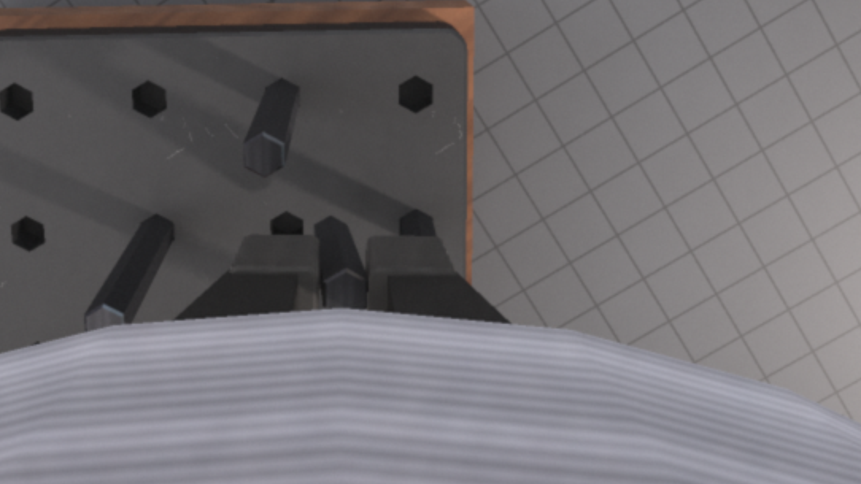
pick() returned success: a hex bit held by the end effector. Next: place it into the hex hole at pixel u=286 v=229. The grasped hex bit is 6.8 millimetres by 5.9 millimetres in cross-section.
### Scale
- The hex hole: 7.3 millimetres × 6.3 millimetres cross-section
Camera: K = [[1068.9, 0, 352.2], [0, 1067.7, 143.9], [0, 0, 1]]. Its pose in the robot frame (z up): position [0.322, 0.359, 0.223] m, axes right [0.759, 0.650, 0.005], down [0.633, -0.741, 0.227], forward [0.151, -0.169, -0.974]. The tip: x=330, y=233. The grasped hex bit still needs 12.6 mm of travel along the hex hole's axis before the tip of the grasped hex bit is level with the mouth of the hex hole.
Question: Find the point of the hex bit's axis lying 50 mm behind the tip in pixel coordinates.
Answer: x=344, y=288
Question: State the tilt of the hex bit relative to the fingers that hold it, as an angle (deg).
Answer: 5°
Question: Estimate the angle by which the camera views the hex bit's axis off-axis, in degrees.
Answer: 9°
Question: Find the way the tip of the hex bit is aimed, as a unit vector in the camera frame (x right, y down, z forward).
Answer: [-0.06, -0.06, 1.00]
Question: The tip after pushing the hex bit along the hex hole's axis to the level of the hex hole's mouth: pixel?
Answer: x=331, y=213
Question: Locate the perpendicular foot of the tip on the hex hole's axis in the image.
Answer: x=283, y=250
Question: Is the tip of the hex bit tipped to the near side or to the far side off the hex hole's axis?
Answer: Far side
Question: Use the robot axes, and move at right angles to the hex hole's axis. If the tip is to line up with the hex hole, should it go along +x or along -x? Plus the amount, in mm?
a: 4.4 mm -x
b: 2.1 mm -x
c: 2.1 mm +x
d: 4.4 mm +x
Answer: a
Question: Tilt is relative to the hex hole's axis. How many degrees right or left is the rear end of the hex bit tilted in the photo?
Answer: 2° right.
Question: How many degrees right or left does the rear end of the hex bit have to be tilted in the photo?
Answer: 2° left.
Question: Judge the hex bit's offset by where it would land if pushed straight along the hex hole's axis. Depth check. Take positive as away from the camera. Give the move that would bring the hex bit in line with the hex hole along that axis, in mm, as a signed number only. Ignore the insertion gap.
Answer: +4.1
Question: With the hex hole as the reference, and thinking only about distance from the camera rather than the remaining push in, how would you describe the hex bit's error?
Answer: Closer to the camera than the target
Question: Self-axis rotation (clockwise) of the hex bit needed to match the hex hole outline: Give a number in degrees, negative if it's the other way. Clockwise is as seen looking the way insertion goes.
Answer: -2
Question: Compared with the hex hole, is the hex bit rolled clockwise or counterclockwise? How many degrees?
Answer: Clockwise, 2°
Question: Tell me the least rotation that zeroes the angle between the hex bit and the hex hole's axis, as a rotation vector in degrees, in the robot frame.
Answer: [9, 4, 0]
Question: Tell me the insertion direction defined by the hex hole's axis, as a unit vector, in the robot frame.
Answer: [0.00, 0.00, -1.00]
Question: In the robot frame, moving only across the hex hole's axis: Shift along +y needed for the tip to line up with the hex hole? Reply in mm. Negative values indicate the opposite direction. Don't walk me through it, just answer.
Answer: -7.9
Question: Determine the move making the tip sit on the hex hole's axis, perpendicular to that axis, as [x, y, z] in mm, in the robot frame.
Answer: [-4.4, -7.9, 0.0]
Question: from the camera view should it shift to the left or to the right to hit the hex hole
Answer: to the left
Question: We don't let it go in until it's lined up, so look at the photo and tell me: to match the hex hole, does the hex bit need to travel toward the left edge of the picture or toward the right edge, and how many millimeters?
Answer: Toward the left edge, 8.1 mm
